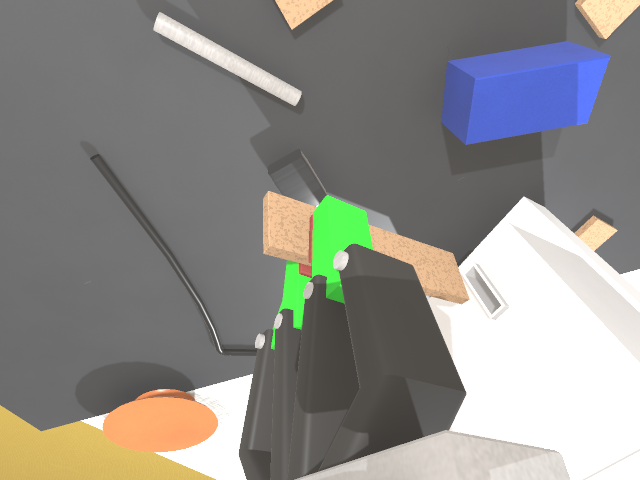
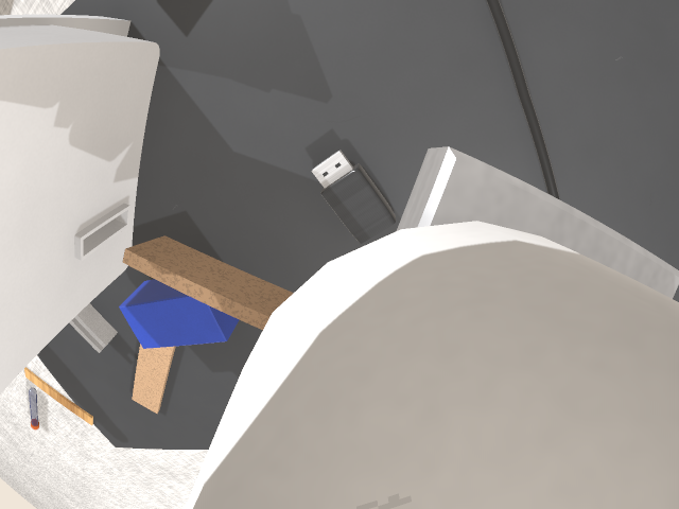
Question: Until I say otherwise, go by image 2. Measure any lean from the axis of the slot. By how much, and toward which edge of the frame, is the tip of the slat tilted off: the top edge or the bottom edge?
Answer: 2° toward the top edge
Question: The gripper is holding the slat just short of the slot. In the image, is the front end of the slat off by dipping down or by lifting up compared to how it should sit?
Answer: up
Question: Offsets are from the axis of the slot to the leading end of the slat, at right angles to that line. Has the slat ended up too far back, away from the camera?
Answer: Yes
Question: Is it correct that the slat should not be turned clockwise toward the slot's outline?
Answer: Yes
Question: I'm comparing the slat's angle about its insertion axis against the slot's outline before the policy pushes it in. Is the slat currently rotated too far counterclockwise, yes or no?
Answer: No.
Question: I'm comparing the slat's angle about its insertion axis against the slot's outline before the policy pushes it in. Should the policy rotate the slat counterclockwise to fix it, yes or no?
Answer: Yes.
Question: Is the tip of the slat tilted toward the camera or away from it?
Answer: away
